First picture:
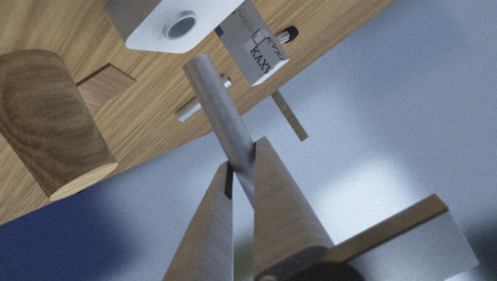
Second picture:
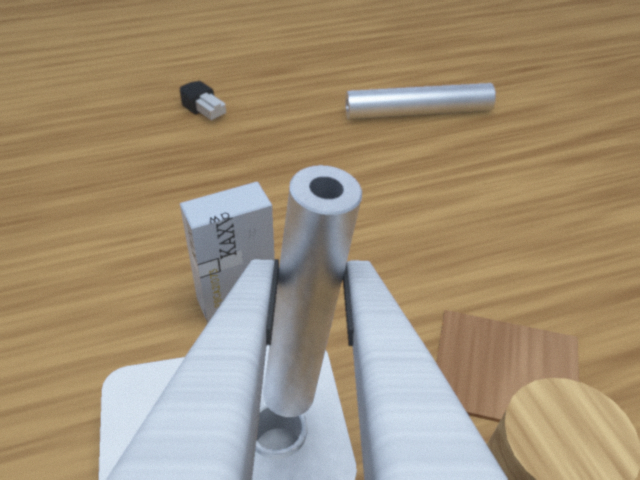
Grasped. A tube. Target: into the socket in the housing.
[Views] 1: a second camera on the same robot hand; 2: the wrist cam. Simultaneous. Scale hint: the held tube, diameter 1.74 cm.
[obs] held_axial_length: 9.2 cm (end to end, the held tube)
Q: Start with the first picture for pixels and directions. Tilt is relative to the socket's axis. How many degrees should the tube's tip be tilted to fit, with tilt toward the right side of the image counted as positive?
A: -6°
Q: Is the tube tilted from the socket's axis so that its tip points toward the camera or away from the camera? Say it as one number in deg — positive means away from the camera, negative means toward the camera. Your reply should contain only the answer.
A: -1
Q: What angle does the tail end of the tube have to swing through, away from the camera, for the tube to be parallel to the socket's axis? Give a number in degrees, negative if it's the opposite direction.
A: -1
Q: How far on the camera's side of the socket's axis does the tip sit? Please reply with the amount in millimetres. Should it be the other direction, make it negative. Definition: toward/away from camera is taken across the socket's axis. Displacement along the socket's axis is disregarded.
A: -2.2
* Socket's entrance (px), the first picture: x=182, y=28
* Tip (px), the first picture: x=195, y=62
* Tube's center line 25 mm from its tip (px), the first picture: x=215, y=101
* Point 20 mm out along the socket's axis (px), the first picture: x=201, y=57
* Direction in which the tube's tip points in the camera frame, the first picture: [-0.45, -0.89, 0.01]
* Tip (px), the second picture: x=288, y=393
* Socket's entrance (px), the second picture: x=277, y=426
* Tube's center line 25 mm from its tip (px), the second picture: x=296, y=351
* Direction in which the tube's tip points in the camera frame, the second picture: [-0.13, 0.69, 0.71]
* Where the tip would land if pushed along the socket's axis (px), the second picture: x=289, y=423
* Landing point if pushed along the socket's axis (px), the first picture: x=177, y=33
